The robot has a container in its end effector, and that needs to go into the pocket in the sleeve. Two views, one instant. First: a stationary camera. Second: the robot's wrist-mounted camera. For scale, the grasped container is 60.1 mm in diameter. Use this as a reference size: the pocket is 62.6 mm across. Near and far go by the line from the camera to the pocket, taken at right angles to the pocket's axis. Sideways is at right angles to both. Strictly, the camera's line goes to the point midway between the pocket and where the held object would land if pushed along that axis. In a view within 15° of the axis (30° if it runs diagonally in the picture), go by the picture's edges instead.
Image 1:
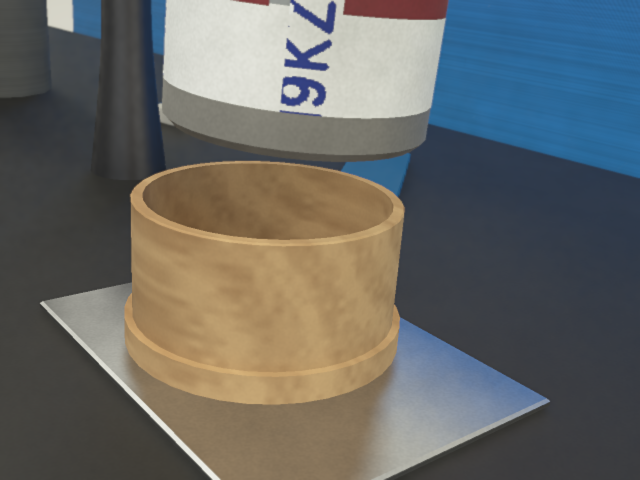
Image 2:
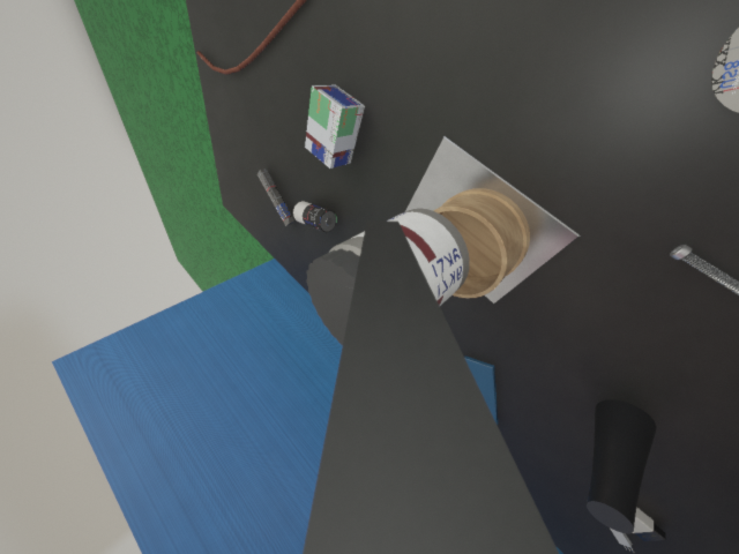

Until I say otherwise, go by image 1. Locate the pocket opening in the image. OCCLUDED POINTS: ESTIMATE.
[269, 196]
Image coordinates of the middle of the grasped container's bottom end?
[294, 127]
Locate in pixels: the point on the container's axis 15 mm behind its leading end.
[301, 61]
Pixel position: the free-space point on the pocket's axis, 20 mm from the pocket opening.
[273, 117]
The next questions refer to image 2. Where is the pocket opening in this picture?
[454, 255]
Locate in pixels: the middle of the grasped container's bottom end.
[427, 252]
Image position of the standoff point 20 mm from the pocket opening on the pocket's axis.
[439, 267]
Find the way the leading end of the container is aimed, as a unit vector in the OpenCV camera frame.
[0.70, -0.44, 0.57]
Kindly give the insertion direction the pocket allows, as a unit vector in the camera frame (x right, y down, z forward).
[0.67, -0.44, 0.60]
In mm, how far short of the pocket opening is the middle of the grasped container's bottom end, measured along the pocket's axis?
20.3 mm
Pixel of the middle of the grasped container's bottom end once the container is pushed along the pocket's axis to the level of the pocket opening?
[443, 241]
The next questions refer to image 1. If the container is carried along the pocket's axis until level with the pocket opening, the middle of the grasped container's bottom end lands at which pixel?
[289, 211]
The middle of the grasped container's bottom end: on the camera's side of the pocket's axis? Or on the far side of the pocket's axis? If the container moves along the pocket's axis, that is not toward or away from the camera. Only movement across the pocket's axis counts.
camera's side
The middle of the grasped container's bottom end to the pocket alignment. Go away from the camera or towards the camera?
away
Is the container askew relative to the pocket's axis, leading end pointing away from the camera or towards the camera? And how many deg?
away, 0.5°
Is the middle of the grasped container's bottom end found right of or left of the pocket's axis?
right
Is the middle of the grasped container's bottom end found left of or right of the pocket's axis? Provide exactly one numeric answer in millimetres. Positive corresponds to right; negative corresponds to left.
5.1
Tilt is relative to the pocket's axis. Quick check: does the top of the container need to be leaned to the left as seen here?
Yes.
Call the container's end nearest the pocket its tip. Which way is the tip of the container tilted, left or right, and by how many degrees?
Left, 2.6 degrees
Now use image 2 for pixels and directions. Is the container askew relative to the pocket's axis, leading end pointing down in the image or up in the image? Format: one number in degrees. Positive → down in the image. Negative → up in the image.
1.5
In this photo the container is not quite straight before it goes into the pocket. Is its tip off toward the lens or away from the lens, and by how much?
Toward the lens, 2.1°
